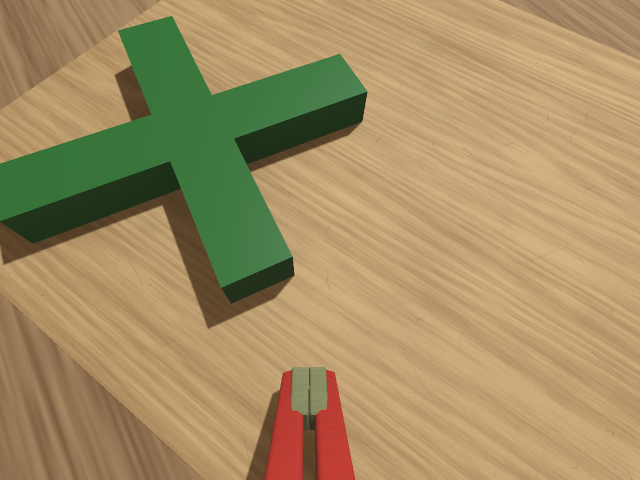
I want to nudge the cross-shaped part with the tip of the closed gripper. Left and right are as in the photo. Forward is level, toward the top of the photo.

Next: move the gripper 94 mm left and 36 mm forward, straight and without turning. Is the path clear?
Yes
